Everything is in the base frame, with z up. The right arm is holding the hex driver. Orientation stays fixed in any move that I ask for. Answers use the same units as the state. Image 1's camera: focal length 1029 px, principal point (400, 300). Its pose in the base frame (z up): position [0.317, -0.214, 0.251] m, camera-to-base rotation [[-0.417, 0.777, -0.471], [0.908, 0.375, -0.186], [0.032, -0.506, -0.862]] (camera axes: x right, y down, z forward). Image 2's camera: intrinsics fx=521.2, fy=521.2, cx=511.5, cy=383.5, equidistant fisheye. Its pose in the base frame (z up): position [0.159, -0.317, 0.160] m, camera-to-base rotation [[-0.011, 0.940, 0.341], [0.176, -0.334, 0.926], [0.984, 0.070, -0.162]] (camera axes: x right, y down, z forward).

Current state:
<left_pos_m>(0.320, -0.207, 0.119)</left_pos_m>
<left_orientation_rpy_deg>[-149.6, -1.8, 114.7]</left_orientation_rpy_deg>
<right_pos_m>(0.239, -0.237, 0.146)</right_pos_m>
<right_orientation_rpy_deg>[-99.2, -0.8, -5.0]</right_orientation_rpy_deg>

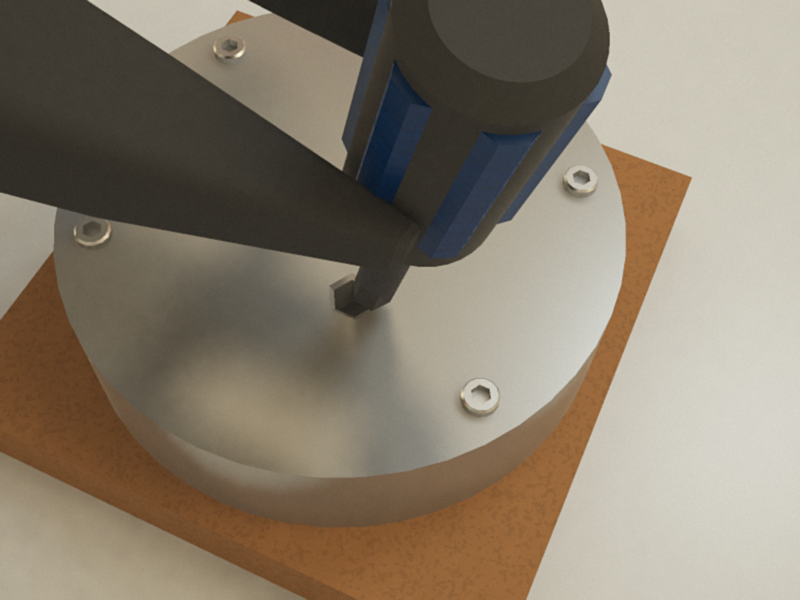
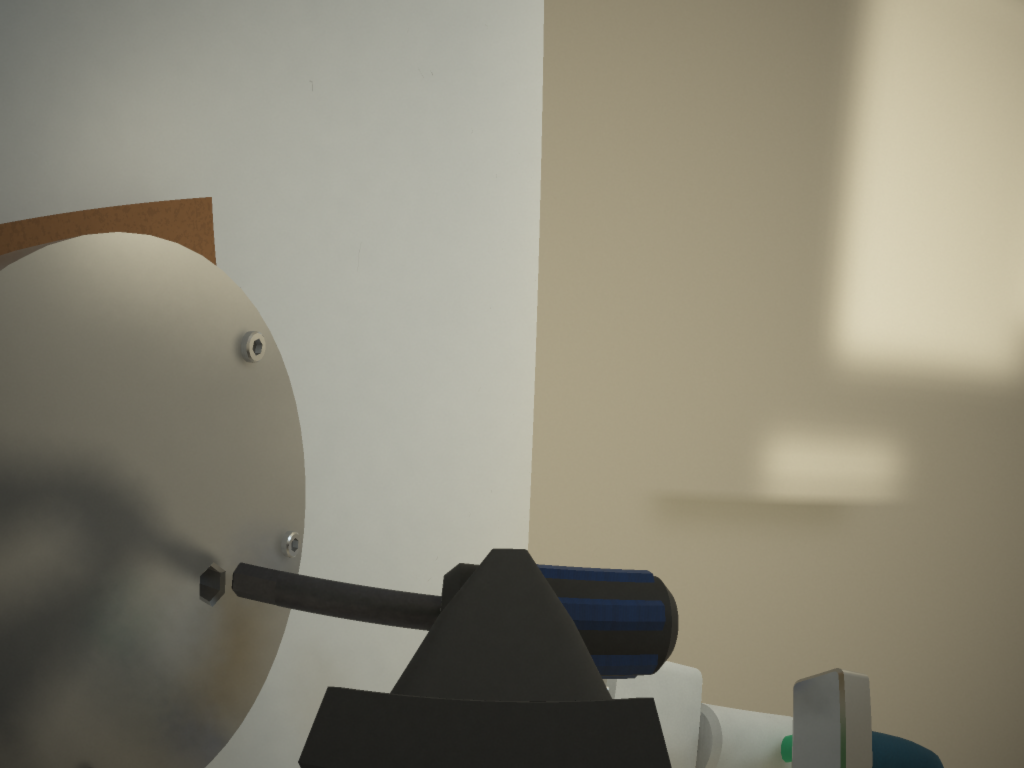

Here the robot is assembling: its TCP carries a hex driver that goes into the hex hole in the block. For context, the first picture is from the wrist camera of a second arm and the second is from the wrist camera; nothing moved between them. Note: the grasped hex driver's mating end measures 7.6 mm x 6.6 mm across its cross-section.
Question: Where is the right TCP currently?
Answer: (0.239, -0.237, 0.146)
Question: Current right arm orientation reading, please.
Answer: [-99.2, -0.8, -5.0]
